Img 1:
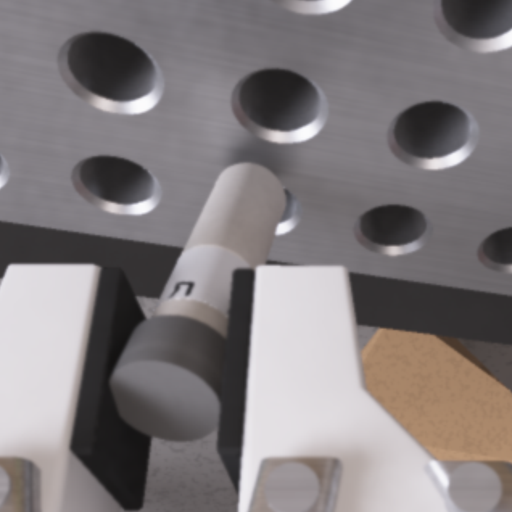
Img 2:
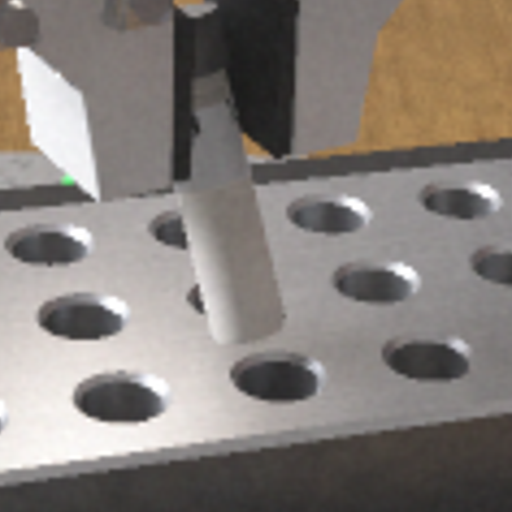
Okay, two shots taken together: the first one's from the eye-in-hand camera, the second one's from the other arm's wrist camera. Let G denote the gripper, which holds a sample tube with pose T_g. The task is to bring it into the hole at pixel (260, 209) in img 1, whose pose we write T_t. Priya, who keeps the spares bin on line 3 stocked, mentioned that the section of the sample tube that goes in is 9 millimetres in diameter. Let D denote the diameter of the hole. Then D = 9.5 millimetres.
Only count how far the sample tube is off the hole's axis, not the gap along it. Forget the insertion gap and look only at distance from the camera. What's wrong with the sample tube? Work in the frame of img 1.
Too close to the camera.

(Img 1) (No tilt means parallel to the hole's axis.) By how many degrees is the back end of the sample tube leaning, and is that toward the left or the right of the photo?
10°, toward the left.

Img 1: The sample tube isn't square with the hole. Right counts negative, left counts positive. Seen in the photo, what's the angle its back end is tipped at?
10°

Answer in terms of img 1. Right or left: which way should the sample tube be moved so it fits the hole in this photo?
right

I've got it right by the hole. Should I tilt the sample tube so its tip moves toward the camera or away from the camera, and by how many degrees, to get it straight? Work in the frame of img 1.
Tip toward the camera, 17°

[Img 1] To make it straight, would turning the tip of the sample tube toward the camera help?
Yes
